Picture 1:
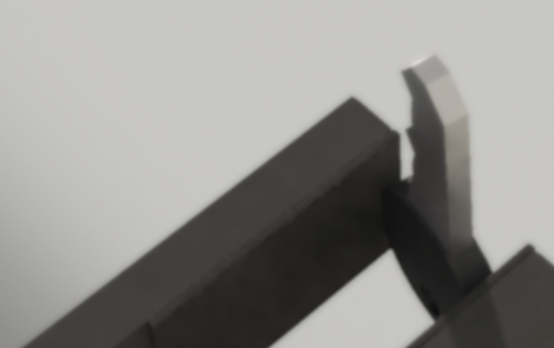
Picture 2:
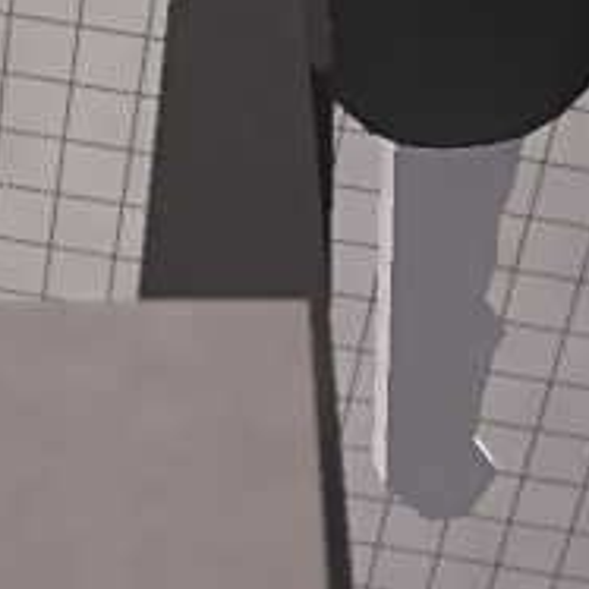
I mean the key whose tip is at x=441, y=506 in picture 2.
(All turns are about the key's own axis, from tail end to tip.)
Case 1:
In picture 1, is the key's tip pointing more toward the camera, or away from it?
toward
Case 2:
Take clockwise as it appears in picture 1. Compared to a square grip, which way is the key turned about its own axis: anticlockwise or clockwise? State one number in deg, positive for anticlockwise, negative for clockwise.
-12
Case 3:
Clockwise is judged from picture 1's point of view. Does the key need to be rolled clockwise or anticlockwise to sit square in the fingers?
anticlockwise
